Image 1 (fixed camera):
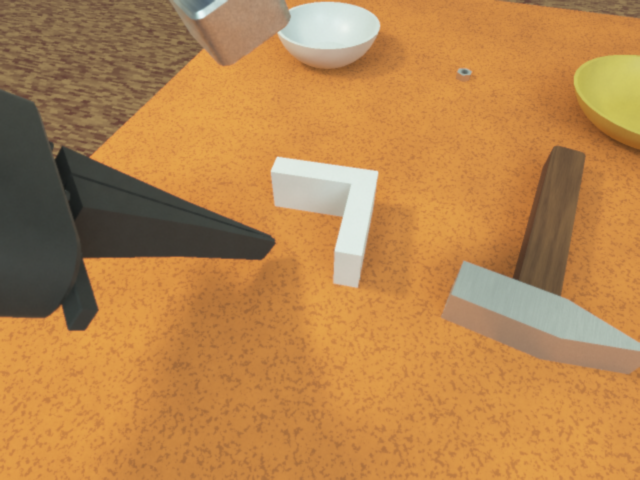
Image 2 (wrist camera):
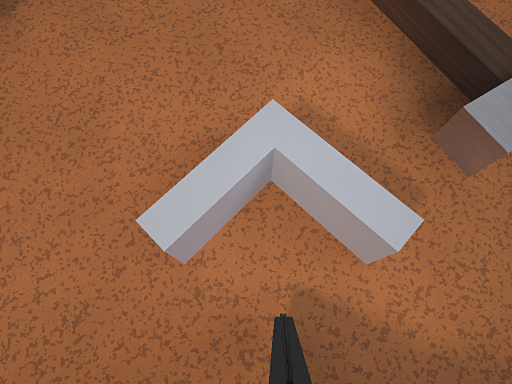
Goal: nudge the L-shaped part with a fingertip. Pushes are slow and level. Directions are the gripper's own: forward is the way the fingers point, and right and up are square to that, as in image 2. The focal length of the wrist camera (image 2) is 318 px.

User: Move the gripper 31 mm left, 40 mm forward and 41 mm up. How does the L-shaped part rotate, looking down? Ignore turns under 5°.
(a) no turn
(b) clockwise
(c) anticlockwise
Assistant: b

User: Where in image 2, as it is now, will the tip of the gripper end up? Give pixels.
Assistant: (207, 186)

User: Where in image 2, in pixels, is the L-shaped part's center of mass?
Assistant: (275, 190)

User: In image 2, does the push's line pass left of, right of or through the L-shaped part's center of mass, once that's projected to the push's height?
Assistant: Left of it

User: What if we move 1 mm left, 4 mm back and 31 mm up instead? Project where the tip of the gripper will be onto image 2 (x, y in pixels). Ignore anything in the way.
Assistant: (283, 269)
